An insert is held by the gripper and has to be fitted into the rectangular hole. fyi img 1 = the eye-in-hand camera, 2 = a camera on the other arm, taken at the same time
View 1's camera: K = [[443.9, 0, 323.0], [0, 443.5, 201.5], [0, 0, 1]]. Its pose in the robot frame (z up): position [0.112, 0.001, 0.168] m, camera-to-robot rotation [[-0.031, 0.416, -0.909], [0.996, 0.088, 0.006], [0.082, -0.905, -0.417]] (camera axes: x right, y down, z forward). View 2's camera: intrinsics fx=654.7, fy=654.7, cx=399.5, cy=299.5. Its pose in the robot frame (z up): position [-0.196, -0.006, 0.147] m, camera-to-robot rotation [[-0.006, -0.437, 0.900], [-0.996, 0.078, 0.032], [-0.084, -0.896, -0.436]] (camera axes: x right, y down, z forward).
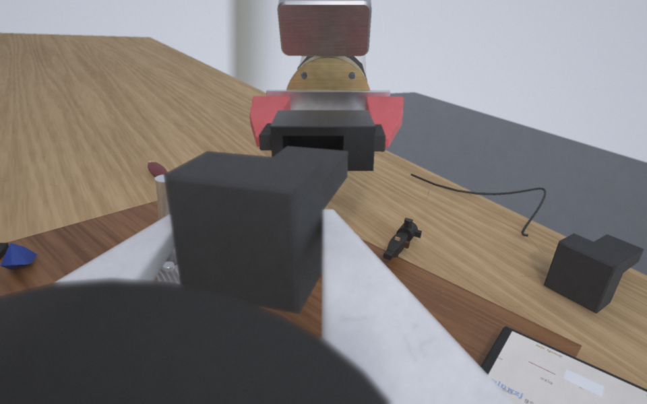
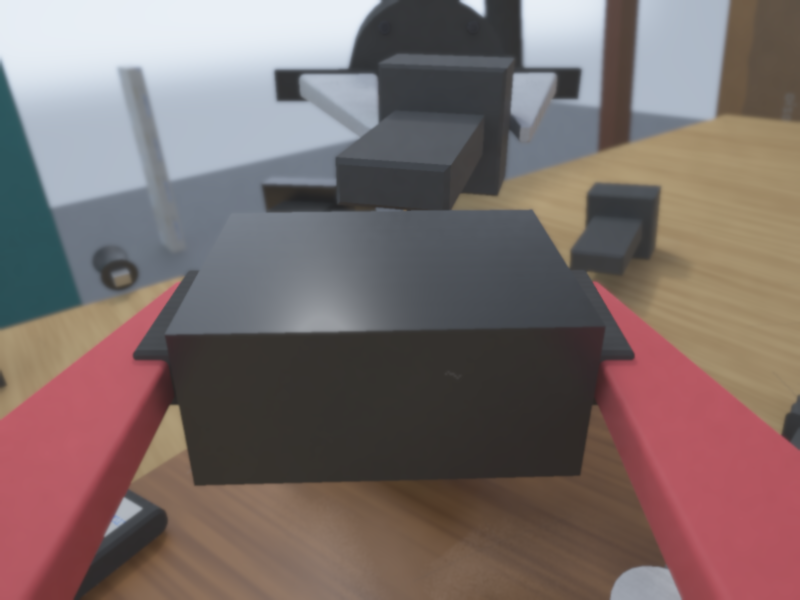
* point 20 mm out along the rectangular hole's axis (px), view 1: [312, 162]
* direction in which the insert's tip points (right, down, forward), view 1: [0.28, -0.38, 0.88]
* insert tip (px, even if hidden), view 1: [318, 160]
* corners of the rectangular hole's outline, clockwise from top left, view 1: [282, 135], [343, 135], [343, 164], [283, 164]
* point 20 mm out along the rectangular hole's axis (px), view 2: [405, 230]
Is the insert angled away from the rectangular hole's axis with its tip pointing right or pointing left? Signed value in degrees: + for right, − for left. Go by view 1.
16
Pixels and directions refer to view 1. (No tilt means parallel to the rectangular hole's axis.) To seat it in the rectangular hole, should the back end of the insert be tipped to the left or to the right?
right
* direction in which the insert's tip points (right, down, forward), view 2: [-0.25, 0.44, -0.86]
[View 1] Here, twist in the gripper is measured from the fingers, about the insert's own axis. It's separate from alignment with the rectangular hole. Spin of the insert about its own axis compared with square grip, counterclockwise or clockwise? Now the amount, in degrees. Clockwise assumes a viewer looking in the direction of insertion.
0°
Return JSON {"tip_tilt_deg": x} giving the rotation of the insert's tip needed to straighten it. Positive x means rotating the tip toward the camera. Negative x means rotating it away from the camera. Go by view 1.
{"tip_tilt_deg": -2}
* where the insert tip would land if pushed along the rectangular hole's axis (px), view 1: [318, 140]
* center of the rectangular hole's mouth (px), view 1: [313, 150]
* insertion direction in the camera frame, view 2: [0.04, 0.47, -0.88]
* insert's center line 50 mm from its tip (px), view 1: [270, 208]
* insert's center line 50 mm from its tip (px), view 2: [437, 134]
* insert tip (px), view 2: [390, 187]
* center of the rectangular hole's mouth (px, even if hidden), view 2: [410, 273]
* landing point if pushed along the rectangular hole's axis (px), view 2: [394, 247]
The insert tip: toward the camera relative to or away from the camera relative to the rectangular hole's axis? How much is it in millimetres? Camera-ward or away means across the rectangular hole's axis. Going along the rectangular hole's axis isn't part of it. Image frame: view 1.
toward, 5.1 mm
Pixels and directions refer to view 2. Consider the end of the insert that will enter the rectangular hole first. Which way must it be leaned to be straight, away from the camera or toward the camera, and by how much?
Away from the camera, 2°
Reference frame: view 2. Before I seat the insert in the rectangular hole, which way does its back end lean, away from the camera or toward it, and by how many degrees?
Away from the camera, by 2 degrees.
